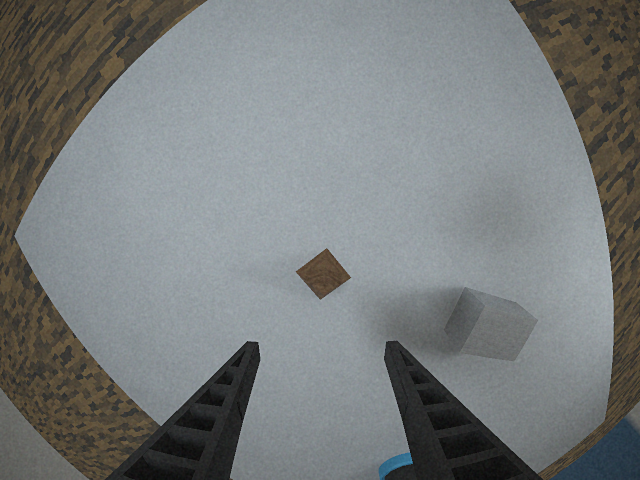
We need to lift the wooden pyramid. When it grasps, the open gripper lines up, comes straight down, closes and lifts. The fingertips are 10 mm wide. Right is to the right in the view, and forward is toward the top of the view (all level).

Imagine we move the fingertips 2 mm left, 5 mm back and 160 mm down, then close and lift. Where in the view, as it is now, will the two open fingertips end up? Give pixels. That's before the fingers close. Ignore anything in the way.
(290, 251) and (347, 251)

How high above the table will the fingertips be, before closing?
6 mm

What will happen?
It slips out as the fingers close.
